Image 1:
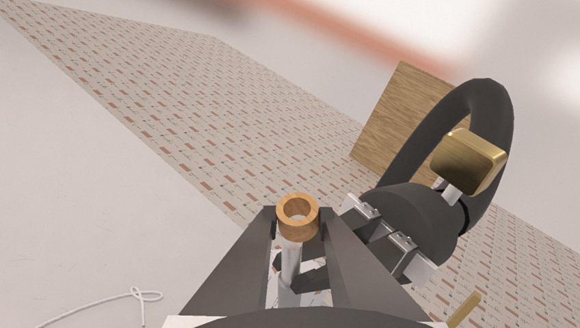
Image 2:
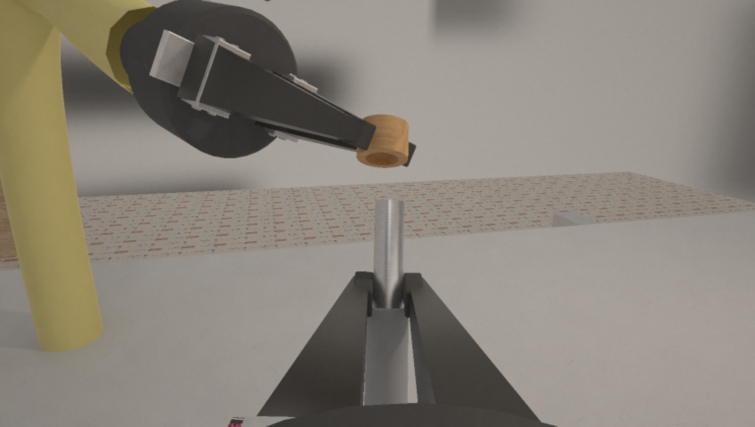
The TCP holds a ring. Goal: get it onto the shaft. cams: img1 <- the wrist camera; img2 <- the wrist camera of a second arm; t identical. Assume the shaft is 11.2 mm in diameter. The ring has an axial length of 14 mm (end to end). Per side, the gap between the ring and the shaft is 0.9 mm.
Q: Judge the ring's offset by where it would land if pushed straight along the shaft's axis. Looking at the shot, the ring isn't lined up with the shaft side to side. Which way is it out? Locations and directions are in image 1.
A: Right
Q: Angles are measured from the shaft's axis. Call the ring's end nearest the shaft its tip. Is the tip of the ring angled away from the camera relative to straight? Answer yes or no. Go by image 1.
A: yes
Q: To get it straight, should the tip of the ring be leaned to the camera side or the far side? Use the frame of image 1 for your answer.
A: Lean it 2° to the camera side.
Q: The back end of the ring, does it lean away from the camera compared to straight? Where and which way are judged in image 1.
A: No
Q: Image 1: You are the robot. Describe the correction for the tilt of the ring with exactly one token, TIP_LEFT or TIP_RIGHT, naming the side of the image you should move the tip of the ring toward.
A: TIP_LEFT
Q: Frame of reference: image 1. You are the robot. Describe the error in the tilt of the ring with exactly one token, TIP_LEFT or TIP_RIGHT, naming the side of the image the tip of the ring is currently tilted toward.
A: TIP_RIGHT
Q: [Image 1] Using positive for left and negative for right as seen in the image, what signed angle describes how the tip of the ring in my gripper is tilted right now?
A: -5°
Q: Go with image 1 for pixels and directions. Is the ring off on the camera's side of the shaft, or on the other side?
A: the camera's side
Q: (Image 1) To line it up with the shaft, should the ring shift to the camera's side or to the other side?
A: the other side
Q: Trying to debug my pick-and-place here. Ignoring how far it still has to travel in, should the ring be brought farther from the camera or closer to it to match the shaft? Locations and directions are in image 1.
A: Farther
